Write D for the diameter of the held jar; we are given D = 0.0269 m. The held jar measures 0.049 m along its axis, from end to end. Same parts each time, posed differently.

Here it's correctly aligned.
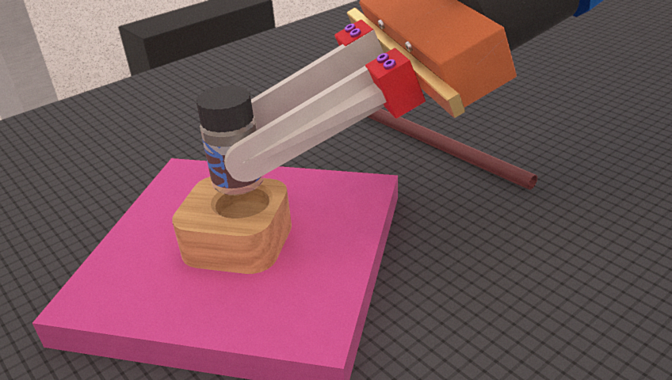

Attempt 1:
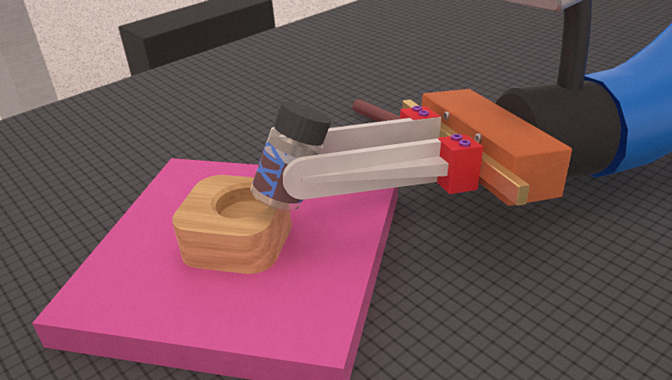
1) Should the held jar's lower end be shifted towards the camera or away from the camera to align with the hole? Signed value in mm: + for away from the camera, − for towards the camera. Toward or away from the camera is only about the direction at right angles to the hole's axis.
13.3

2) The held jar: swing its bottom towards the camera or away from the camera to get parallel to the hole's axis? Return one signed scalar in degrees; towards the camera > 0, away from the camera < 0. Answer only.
-10

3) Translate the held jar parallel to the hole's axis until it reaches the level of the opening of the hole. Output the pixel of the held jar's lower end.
(275, 209)

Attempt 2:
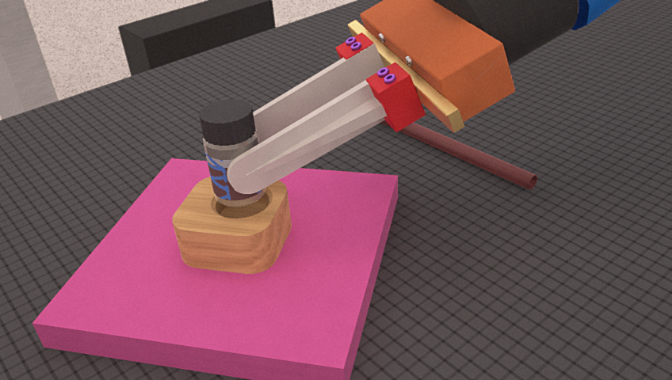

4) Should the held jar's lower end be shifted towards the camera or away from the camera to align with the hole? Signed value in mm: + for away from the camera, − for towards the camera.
0.3

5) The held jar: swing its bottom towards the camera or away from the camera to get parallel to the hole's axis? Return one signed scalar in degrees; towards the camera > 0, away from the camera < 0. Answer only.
0

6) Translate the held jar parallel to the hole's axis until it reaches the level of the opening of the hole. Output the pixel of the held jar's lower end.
(242, 200)

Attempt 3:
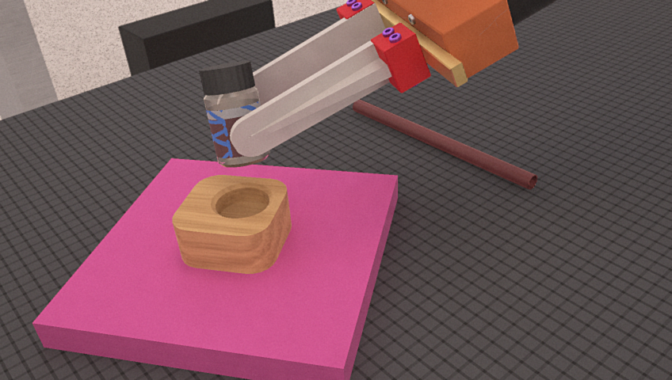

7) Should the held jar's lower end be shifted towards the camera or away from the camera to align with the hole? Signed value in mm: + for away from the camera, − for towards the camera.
-3.3

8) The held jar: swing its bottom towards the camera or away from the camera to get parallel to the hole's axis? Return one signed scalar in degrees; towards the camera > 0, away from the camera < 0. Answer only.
-18

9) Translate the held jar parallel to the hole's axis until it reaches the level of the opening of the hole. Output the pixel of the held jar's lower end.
(250, 194)

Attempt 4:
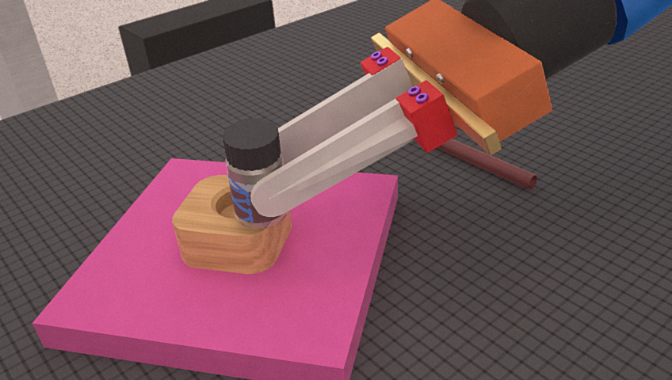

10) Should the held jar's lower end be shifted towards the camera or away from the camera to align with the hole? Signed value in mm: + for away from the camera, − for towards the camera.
16.8

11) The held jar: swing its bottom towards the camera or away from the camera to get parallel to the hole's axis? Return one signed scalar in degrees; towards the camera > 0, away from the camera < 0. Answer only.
5

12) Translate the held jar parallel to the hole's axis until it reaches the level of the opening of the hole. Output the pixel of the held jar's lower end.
(262, 215)

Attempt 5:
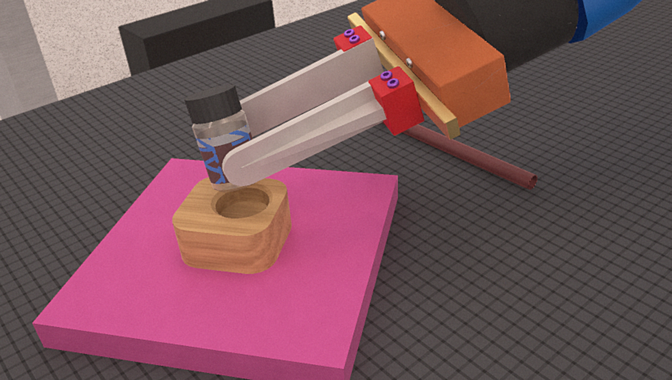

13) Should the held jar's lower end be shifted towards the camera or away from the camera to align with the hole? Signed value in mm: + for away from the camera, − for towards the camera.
0.2

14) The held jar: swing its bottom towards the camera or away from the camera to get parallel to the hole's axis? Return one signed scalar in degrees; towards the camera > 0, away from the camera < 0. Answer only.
-16

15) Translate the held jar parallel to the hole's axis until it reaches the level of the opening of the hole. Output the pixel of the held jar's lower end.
(242, 200)

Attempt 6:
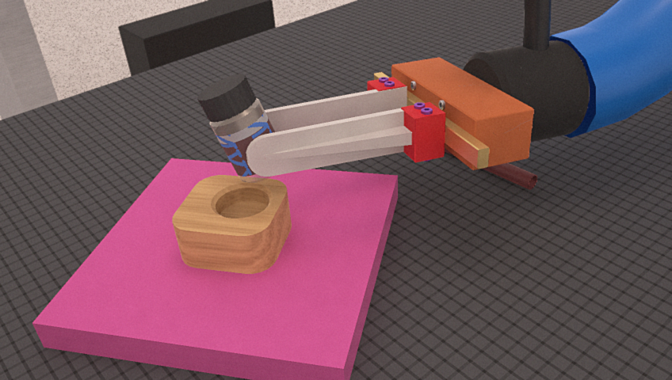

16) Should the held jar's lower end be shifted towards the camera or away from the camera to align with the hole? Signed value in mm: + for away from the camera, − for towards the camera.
-0.6

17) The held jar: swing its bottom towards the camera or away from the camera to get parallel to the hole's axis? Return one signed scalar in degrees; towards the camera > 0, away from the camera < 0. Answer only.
-8

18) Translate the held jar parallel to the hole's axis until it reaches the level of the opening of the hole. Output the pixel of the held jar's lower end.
(268, 194)

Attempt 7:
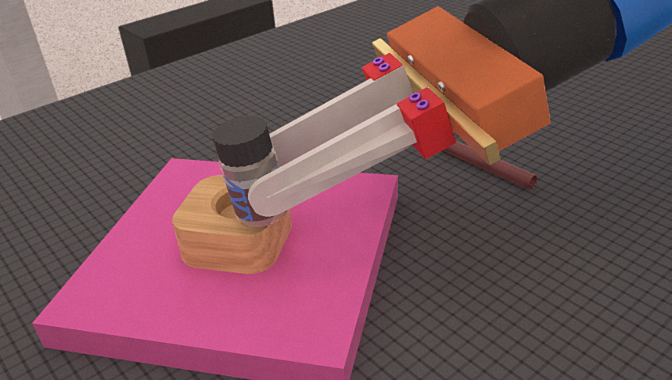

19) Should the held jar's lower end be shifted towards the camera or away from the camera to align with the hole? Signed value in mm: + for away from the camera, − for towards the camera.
17.9

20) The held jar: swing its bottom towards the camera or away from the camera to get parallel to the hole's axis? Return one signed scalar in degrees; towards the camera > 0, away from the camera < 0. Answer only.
0

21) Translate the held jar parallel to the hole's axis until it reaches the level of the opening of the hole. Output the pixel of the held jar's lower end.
(263, 216)
